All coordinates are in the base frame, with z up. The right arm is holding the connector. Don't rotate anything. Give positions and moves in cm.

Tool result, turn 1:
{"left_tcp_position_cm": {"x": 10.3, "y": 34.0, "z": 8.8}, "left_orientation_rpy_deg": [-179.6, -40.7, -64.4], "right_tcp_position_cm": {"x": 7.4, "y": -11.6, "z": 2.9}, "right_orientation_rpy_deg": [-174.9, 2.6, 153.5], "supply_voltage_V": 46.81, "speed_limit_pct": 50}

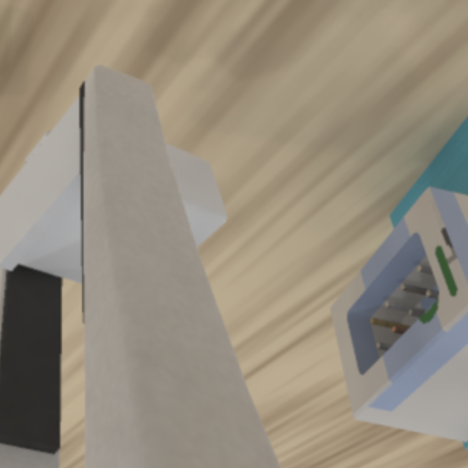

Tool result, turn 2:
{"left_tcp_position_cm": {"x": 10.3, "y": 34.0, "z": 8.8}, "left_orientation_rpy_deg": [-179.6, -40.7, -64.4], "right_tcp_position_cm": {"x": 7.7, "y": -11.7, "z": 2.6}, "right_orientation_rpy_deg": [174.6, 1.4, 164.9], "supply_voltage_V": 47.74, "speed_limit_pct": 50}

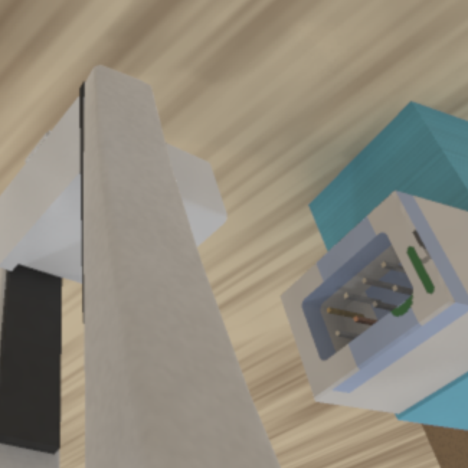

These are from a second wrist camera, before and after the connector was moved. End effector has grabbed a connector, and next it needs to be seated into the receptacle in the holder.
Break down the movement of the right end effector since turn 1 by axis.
{"x": 0.3, "y": -0.1, "z": -0.3}
